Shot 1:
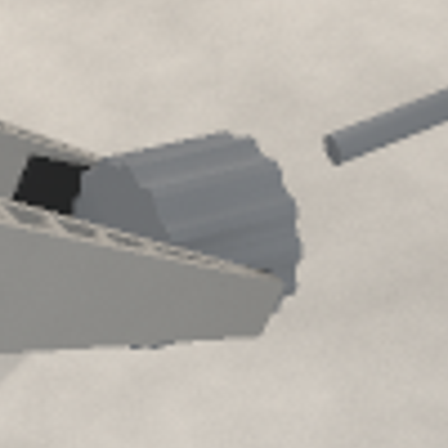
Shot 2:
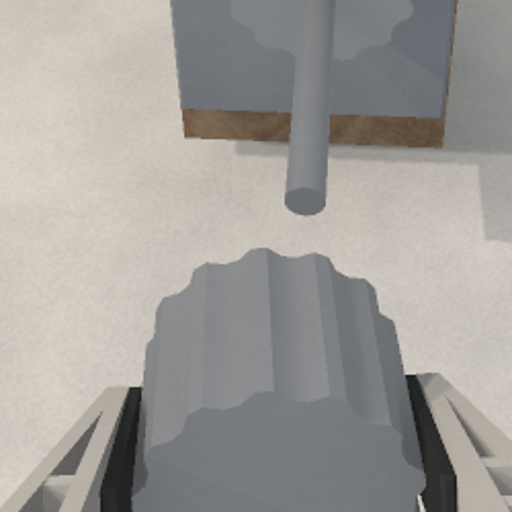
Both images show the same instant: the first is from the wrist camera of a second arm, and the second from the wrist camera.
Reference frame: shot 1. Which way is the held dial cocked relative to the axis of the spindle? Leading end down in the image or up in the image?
down
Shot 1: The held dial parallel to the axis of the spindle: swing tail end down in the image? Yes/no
yes
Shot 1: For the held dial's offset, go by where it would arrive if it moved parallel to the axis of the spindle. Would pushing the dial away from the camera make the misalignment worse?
Yes
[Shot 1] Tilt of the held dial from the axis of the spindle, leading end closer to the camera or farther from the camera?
farther
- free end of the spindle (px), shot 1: (332, 150)
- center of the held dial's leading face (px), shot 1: (244, 223)
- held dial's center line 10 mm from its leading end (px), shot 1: (194, 236)
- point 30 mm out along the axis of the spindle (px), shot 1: (168, 215)
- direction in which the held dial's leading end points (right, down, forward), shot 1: [0.78, -0.21, 0.59]
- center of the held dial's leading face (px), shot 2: (271, 350)
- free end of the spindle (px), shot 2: (305, 201)
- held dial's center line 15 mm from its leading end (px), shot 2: (276, 441)
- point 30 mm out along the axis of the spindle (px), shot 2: (291, 409)
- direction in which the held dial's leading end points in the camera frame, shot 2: [0.00, -0.42, 0.91]
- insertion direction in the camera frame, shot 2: [0.10, -0.63, 0.77]
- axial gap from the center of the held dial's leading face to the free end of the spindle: 15.5 mm
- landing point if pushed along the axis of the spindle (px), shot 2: (280, 252)
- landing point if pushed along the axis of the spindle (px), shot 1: (324, 190)
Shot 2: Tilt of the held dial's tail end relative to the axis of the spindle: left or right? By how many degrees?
5° right
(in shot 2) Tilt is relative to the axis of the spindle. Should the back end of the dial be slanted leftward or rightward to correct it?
It should be slanted leftward.
